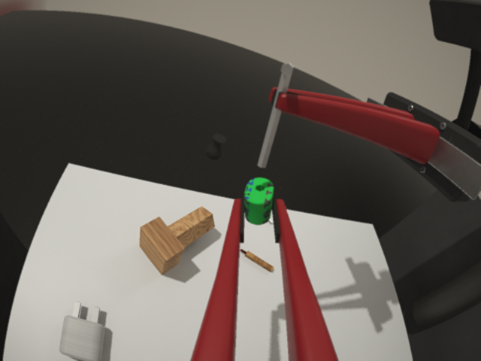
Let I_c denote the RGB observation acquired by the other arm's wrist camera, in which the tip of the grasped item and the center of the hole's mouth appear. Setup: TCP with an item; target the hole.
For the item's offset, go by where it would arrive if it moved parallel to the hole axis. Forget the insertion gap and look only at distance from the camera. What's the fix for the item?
Move it toward the camera.

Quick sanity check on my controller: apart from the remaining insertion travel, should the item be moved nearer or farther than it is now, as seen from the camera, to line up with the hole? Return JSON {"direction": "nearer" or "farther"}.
{"direction": "nearer"}

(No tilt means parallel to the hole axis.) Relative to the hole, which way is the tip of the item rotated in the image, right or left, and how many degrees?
Left, 12 degrees

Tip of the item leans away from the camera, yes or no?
No

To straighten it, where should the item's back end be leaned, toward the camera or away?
It should be leaned toward the camera.

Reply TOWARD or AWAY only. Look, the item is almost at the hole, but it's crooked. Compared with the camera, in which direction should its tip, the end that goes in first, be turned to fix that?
AWAY
